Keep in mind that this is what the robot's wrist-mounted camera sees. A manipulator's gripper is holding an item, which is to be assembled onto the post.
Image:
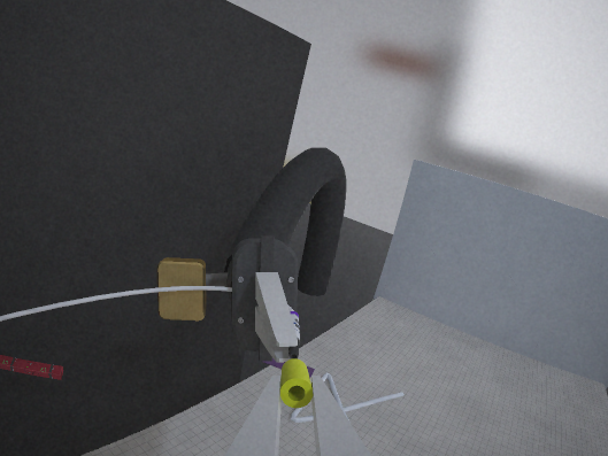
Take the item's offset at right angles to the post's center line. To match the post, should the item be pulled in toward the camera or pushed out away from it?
Pushed out

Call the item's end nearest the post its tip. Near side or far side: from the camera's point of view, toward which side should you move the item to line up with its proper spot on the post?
Far side

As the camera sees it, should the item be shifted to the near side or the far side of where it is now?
the far side

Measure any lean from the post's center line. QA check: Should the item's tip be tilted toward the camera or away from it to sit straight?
The tip should be tilted 13° toward the camera.

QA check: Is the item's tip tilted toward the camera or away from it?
The tip is tilted 13° away from the camera.

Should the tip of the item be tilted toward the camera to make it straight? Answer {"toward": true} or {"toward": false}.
{"toward": true}
